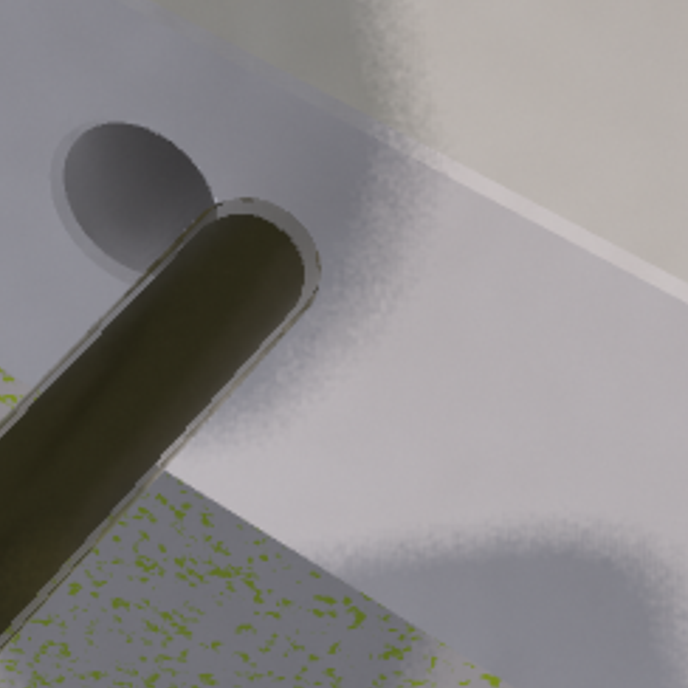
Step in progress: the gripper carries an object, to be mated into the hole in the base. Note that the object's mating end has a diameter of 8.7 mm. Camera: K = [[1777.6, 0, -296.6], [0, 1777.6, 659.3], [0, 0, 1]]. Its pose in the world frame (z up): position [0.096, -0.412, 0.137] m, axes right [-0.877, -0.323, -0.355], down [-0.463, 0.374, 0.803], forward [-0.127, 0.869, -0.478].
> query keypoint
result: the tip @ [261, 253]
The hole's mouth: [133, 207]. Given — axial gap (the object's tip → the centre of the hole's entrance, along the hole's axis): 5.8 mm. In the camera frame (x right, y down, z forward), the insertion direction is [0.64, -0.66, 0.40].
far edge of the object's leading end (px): [228, 285]
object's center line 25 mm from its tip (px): [25, 507]
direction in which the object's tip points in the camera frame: [0.65, -0.65, 0.39]
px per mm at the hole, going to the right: 14.7
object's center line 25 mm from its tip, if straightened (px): [28, 508]
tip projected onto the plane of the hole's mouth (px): [309, 201]
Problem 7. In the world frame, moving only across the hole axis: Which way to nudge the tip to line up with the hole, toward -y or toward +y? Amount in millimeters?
+y, 11 mm
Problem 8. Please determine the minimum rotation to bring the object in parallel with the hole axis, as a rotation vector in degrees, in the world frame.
[0, 0, 0]
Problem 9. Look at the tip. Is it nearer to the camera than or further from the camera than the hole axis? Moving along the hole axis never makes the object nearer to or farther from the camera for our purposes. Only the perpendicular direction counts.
nearer
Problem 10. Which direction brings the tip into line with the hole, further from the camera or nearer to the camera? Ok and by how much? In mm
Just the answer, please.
further, 11 mm
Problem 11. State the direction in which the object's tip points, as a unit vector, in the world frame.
[-0.32, -0.11, -0.94]
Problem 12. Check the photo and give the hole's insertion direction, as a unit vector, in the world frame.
[-0.31, -0.11, -0.94]
